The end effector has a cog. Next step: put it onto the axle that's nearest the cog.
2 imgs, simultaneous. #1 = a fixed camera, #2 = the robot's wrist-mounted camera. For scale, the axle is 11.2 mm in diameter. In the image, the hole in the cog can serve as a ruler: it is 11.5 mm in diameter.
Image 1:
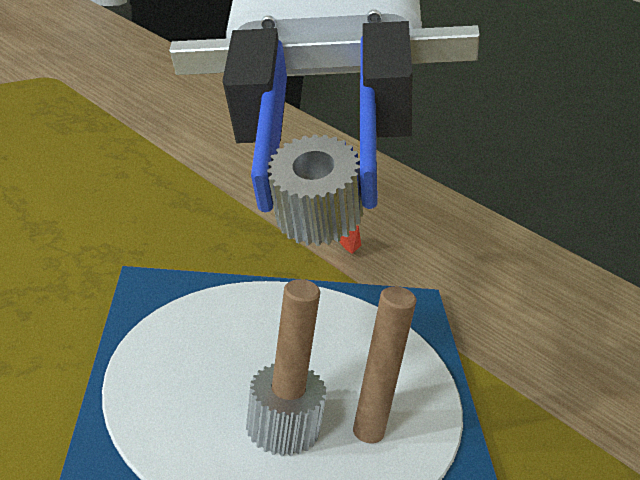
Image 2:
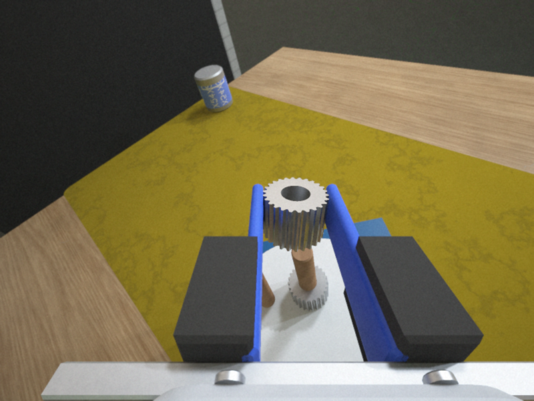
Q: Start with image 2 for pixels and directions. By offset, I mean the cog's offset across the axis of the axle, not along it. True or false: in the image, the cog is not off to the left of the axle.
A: False
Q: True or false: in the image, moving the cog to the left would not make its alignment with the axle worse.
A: False
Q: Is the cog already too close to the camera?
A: Yes
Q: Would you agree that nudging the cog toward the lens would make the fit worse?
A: Yes
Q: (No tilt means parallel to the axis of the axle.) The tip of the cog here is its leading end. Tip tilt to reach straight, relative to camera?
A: 16° away from the camera.
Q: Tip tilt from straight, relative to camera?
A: 16° toward the camera.
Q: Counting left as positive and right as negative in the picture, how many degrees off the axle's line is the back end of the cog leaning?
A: -12°
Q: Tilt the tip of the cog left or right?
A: Right
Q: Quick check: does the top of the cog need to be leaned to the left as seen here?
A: Yes.
